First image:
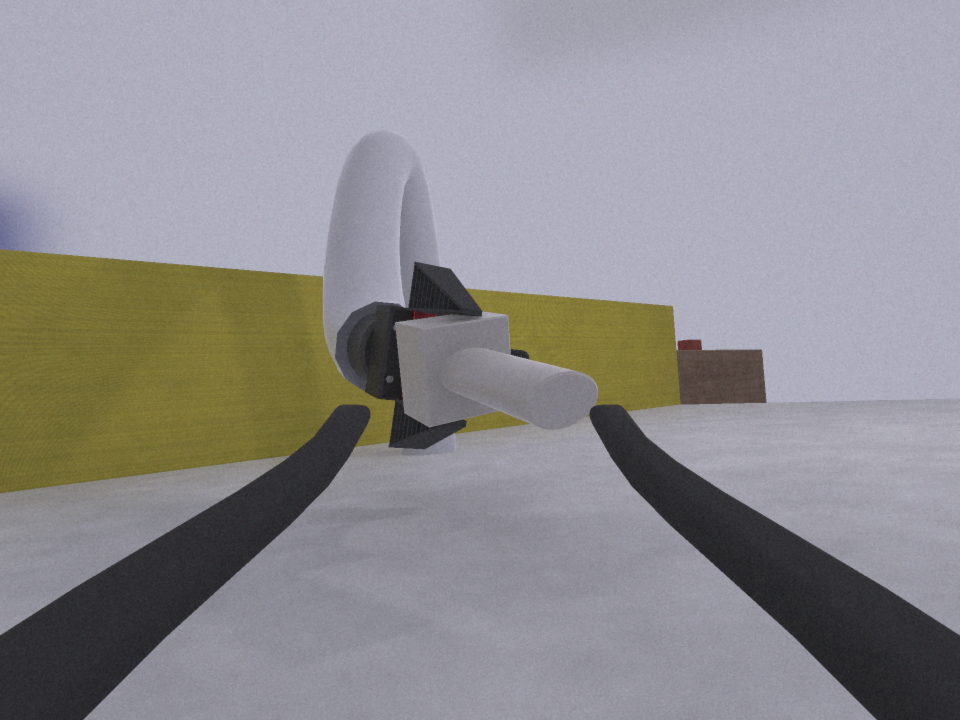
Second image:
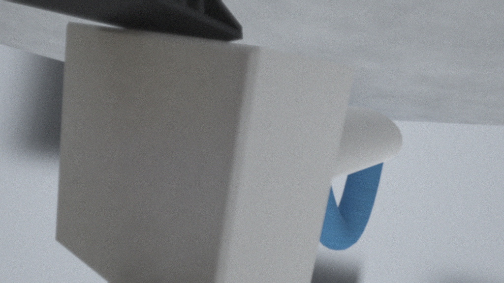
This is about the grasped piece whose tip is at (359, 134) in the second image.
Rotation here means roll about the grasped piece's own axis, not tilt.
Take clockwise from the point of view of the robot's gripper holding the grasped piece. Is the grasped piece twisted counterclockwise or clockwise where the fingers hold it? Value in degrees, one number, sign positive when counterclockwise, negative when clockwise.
-16

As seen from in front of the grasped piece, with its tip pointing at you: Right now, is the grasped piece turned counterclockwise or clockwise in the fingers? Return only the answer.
counterclockwise

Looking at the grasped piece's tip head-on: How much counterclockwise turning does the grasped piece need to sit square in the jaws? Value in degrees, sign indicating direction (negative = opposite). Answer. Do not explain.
-16

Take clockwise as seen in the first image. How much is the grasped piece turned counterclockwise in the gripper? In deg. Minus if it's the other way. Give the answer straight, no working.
16
